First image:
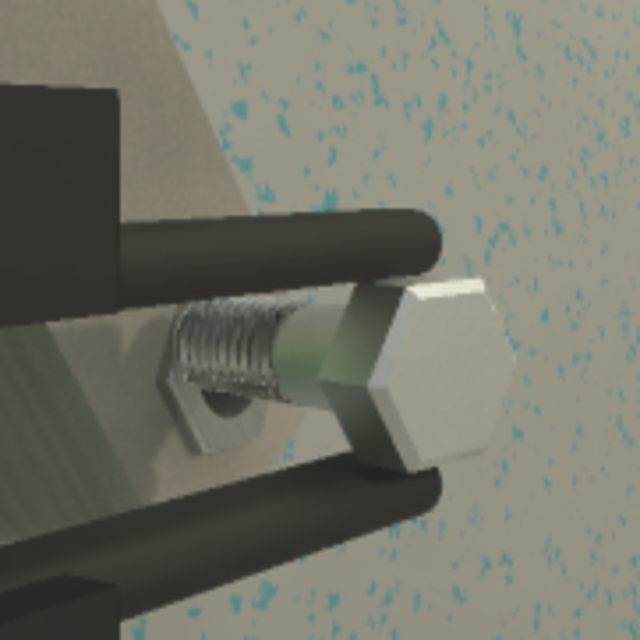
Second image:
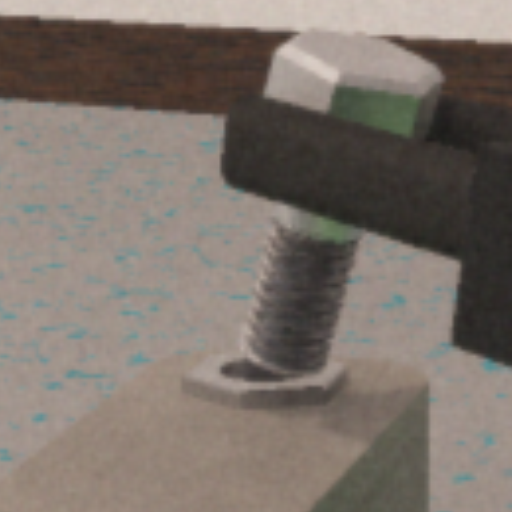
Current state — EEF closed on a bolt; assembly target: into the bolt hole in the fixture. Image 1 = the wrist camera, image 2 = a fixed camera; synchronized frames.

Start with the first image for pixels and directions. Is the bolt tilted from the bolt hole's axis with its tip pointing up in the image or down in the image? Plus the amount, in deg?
6° up
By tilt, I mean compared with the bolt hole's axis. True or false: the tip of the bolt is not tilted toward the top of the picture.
False
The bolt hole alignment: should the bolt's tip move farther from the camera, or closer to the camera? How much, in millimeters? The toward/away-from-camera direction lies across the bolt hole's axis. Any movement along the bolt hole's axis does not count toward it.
8.3 mm farther
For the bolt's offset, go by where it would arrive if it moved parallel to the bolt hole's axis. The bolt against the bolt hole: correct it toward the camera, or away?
away
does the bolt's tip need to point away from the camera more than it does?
no
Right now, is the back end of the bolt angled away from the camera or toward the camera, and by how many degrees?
Toward the camera, 14 degrees
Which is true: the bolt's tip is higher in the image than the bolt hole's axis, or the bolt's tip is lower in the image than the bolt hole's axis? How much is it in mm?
3.7 mm higher
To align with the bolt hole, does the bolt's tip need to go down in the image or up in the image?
down
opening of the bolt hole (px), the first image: (229, 369)
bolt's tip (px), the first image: (212, 340)
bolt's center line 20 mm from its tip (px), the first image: (319, 355)
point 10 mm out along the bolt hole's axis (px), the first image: (293, 367)
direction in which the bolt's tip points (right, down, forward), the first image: [-0.74, 0.00, 0.67]
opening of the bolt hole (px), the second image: (265, 369)
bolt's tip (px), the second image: (282, 357)
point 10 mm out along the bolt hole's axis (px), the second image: (265, 296)
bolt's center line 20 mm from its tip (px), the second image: (320, 214)
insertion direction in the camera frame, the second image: [0.05, 0.97, 0.25]
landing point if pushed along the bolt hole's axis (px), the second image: (282, 388)
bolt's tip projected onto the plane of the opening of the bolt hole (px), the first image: (185, 341)
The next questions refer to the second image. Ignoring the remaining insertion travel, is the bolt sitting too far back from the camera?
No.
